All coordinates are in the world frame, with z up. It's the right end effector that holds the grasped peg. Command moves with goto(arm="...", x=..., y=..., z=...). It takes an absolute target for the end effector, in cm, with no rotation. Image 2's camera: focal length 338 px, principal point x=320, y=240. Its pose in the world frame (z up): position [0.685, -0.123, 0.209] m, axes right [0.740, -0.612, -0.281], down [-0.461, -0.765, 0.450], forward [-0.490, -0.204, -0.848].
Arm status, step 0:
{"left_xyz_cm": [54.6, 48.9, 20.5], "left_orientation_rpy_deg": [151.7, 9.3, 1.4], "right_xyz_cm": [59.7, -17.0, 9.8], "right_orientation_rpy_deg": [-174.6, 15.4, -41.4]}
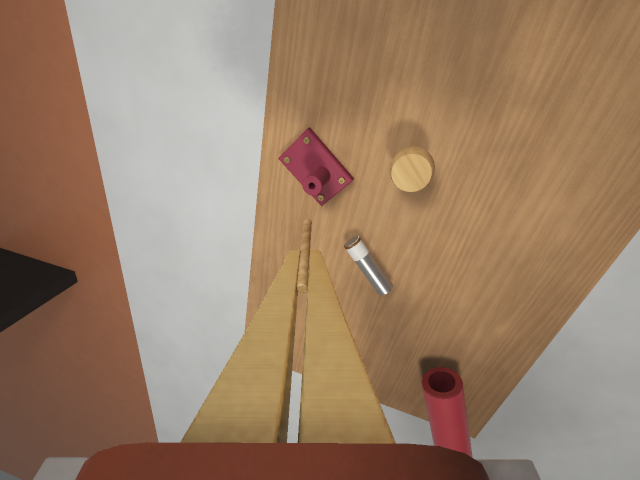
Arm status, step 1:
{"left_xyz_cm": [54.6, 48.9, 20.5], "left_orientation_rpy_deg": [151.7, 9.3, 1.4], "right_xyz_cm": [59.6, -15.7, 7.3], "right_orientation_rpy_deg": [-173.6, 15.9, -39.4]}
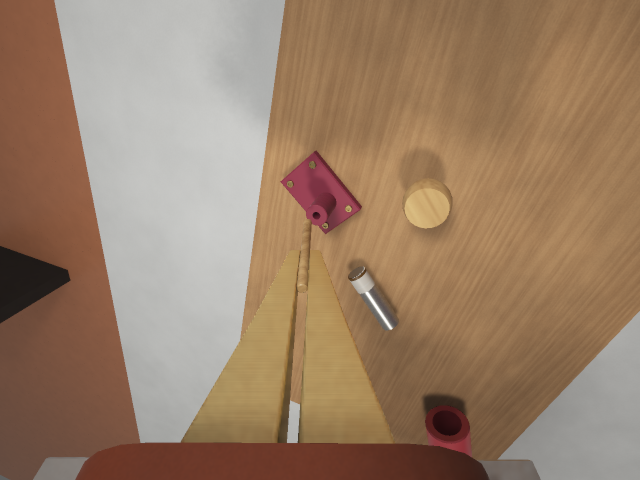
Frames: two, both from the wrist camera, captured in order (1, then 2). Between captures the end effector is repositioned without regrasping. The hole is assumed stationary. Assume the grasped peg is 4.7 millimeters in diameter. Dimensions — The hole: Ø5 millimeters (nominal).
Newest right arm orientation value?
[-173.6, 15.9, -39.4]

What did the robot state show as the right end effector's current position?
[59.6, -15.7, 7.3]
